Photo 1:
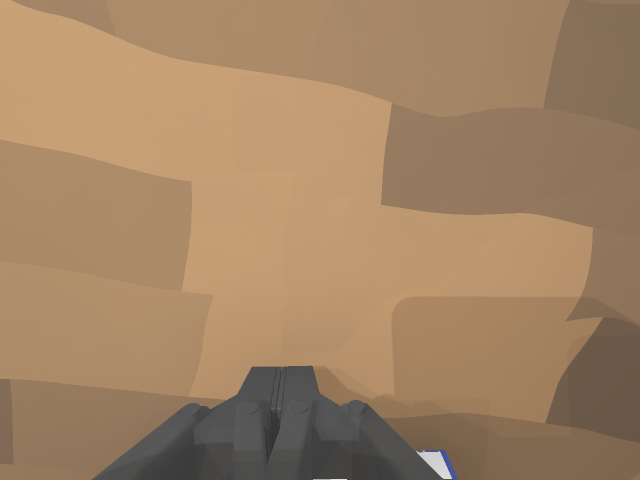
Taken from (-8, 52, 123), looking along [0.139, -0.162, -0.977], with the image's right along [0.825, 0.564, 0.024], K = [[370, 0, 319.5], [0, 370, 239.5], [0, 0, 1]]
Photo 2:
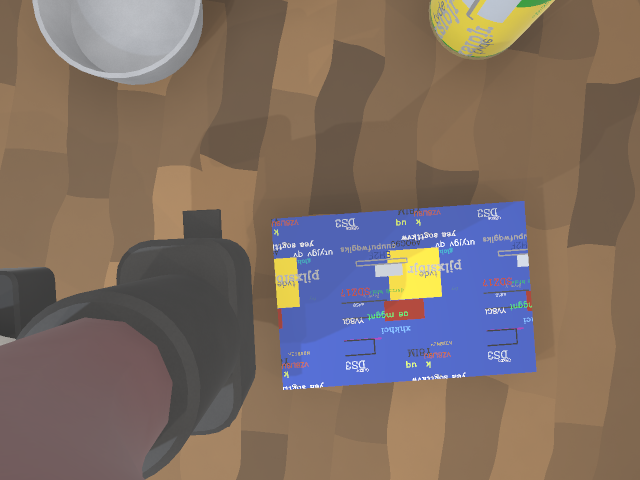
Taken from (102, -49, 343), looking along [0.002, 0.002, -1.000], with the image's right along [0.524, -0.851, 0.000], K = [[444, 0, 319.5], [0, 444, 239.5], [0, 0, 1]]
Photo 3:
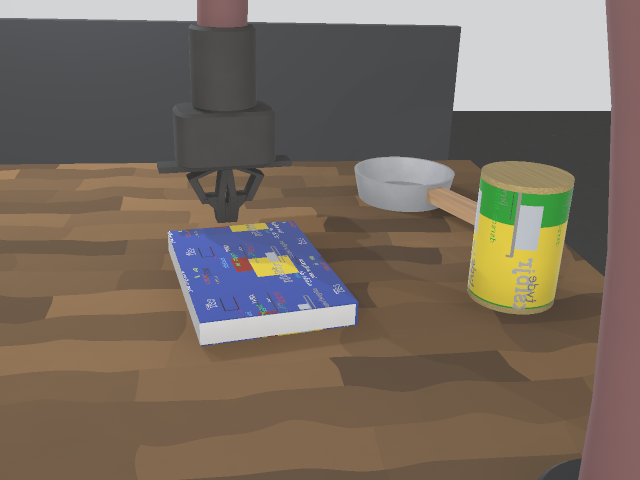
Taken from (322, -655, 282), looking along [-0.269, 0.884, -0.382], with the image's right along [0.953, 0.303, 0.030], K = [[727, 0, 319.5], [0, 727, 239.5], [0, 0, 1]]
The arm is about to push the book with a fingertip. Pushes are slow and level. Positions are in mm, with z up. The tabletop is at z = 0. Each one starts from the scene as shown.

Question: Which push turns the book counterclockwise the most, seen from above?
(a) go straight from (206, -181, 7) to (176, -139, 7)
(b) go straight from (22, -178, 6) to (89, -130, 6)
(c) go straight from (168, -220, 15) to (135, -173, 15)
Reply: (a)
